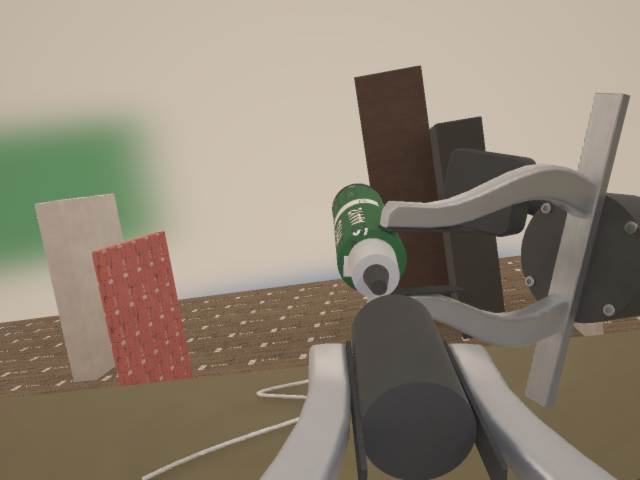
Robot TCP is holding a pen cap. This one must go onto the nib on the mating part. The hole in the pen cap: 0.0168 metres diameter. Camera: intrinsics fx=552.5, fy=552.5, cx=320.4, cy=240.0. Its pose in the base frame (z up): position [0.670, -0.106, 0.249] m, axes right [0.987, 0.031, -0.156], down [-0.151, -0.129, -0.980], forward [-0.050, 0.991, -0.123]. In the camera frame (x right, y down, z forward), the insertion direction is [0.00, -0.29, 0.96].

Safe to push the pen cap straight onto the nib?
Yes. It's lined up and straight, so slide it straight on.
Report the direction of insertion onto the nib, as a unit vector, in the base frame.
[0.00, 0.99, 0.17]
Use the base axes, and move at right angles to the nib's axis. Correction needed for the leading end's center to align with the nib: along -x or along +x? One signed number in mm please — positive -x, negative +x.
0.4
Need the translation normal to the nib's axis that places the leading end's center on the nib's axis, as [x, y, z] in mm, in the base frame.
[-0.4, 0.0, 0.1]
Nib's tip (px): [379, 287]
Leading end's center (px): [392, 332]
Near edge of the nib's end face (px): [377, 280]
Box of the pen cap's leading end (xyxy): [351, 294, 434, 369]
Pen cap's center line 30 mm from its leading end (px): [412, 408]
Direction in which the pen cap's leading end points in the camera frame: [0.01, -0.29, 0.96]
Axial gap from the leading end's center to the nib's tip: 27.5 mm
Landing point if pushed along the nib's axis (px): [380, 287]
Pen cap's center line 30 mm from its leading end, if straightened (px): [413, 408]
